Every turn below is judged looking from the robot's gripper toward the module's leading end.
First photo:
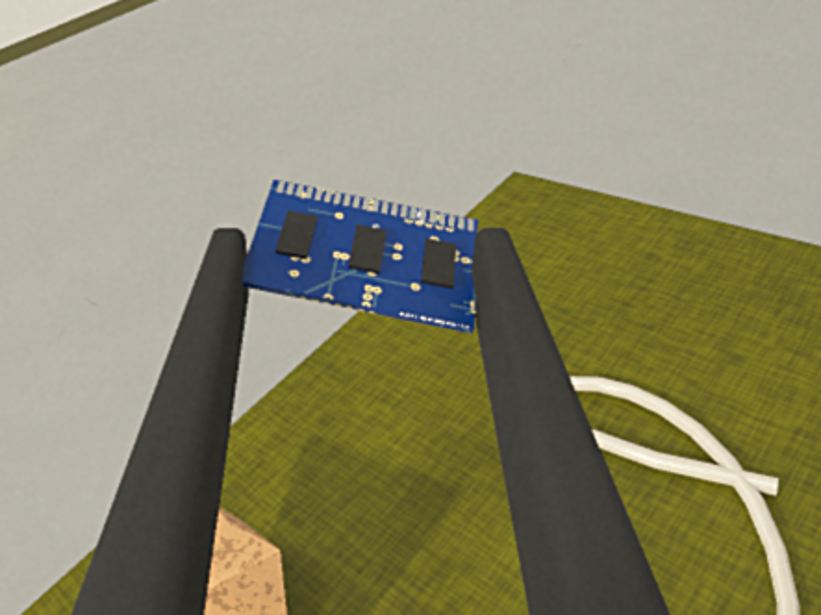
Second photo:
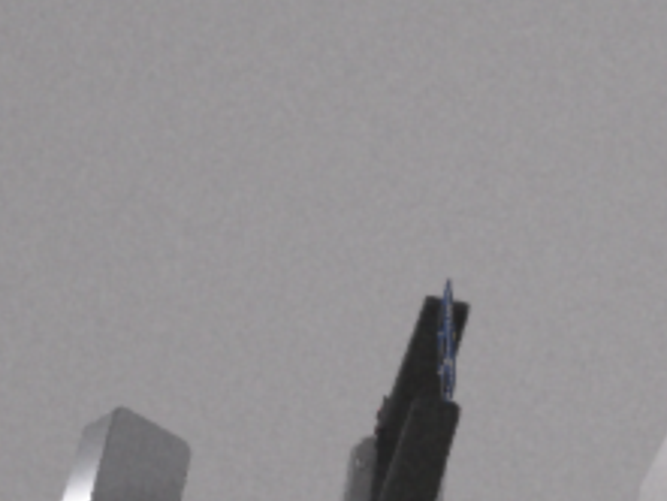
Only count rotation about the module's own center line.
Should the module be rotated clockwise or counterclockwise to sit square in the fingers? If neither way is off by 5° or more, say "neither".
Counterclockwise

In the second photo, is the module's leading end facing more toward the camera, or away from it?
Toward
